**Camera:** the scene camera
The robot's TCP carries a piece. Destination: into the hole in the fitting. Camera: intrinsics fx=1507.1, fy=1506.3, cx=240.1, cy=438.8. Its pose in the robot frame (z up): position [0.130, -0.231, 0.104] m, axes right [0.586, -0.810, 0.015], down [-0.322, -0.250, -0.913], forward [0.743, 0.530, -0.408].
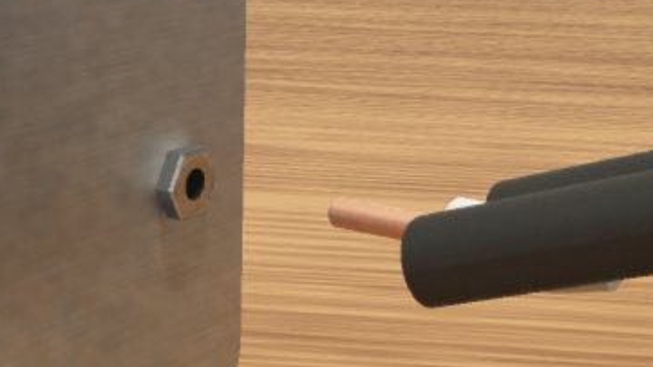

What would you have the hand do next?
It's lined up and straight, so guide it straight in.
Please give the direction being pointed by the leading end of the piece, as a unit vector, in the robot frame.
[0.00, 1.00, -0.01]
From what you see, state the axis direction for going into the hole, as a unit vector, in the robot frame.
[0.00, 1.00, 0.00]
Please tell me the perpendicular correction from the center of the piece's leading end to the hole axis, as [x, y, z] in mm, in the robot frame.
[-0.3, 0.0, 0.0]
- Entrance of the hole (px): (194, 184)
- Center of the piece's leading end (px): (334, 211)
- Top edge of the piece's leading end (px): (336, 201)
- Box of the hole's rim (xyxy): [184, 167, 204, 200]
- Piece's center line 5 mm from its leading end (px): (366, 217)
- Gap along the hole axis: 23 mm
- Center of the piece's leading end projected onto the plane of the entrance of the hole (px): (196, 183)
